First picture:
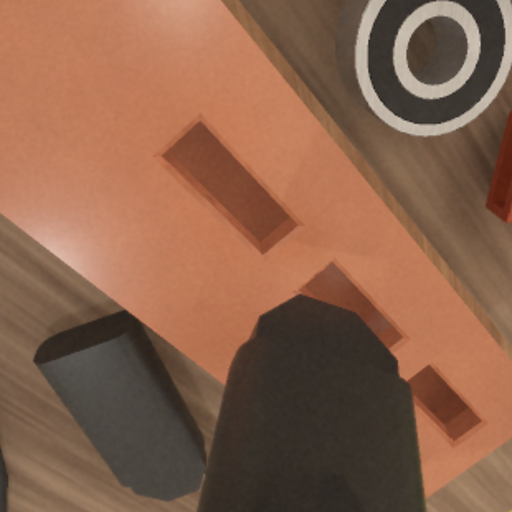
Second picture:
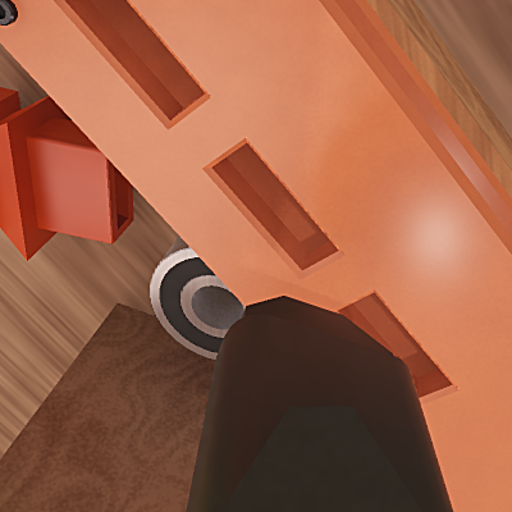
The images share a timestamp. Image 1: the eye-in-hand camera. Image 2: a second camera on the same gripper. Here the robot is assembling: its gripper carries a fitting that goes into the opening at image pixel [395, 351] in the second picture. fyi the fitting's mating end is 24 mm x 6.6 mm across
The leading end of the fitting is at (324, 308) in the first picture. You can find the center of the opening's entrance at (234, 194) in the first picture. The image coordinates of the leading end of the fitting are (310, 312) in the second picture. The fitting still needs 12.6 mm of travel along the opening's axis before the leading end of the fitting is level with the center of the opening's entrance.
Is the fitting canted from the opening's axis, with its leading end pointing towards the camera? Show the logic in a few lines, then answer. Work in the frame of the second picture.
If it were straight, the fitting would be seen about 43° from end-on
It's seen about 30° from end-on
Its tail end leans 43 - 30 = 13° towards the camera, so its leading end points away from the camera
Final answer: No

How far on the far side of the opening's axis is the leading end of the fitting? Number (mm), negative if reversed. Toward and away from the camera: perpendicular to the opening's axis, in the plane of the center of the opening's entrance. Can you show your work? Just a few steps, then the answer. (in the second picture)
The second picture: leading end at (310, 312), opening at (395, 351)
The first picture: leading end at (324, 308), opening at (234, 194)
Let g be the gap along the axis, d the offset away from the second picture's camera, and s the offset to the right in the second picture
s ≈ -16.4 mm
In the second picture it looks -3.9 mm out along the axis: 0.69 g + 0.72 d + 0.07 s = -3.9
In the first picture it looks 22.7 mm out along the axis: 0.34 g - 0.91 d - 0.23 s = 22.7
Solving: g = 12.7 mm, d = -16.0 mm
Final answer: -16.0

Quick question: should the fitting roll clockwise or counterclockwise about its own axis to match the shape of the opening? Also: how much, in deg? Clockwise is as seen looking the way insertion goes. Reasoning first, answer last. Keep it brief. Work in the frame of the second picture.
Across its leading end, its midline runs from (280, 302) to (340, 322)
Matched to the opening, that would run from (290, 290) to (330, 334)
So it's rolled about 30° counterclockwise
Final answer: 30° clockwise

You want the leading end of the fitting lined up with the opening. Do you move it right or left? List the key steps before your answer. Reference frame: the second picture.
Leading end at (310, 312), opening at (395, 351)
Gap along the axis ≈ 12.6 mm
Pushed straight in, it lands at (325, 268)
Its miss has a component of 86.1 px left
Scale that way ≈ 5.26 px/mm
Offset = 86.1 / 5.26 = 16.4 mm
Final answer: Right

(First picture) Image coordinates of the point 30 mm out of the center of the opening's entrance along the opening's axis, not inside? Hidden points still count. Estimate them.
(249, 271)

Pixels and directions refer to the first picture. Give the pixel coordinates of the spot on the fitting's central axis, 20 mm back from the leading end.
(320, 399)

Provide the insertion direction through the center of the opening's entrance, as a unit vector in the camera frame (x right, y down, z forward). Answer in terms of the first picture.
[-0.20, -0.44, 0.88]

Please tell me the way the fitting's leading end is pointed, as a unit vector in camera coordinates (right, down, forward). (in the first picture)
[0.05, -0.61, 0.79]

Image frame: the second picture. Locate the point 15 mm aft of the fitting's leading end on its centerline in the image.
(314, 366)

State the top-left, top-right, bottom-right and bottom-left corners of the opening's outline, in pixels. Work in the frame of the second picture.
(336, 314), (373, 295), (452, 388), (415, 403)

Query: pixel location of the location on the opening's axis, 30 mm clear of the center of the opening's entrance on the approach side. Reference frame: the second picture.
(377, 492)

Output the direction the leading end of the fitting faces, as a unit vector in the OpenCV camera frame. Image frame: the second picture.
[-0.05, -0.28, 0.96]

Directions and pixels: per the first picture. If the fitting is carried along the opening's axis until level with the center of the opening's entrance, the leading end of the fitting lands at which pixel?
(311, 275)

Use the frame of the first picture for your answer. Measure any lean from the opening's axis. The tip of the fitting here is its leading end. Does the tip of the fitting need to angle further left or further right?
Further left

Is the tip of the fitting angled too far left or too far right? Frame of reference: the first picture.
Too far right
